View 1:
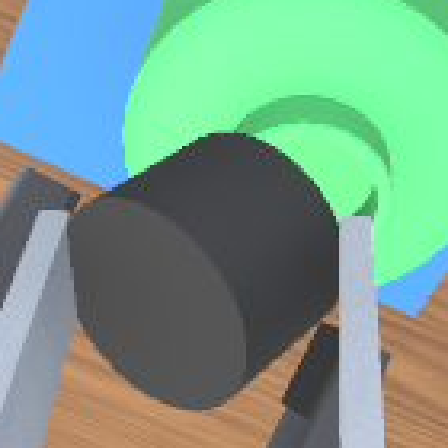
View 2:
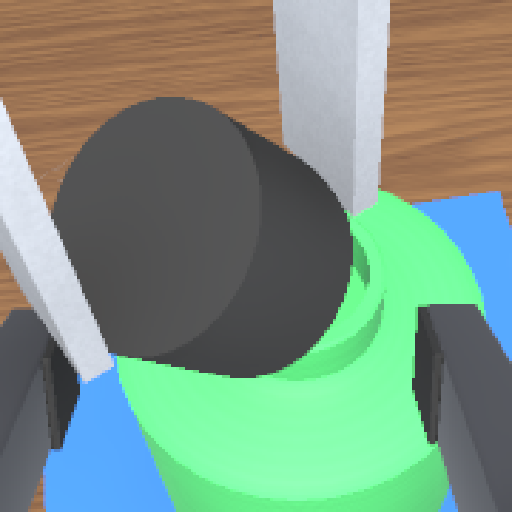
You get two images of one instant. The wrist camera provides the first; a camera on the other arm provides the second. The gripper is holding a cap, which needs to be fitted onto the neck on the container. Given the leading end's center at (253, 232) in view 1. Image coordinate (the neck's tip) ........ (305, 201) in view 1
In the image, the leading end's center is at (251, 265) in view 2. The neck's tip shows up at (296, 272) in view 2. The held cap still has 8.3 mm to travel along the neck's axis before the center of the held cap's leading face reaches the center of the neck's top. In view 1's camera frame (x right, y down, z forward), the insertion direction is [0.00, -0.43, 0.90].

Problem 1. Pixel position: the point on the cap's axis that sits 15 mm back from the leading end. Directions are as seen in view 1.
(185, 282)
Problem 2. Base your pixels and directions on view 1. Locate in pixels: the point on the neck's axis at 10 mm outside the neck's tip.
(304, 240)
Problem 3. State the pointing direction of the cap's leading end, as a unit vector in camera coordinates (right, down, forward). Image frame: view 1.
[0.54, -0.32, 0.78]
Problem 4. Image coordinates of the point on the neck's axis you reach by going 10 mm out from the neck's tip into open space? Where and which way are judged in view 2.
(293, 232)
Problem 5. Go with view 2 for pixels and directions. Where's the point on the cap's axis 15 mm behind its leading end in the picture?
(184, 239)
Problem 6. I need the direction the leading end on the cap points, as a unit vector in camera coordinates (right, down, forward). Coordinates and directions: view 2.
[0.50, 0.14, 0.85]
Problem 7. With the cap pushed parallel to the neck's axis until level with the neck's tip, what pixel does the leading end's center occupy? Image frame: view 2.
(255, 297)
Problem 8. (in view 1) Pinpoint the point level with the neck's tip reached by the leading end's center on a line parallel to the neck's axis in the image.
(257, 200)
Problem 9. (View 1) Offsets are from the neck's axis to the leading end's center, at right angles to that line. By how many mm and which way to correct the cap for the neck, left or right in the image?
6.9 mm right
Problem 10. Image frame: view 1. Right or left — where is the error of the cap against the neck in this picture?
Left
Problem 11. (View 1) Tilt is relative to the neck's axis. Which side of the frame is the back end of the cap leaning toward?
Left
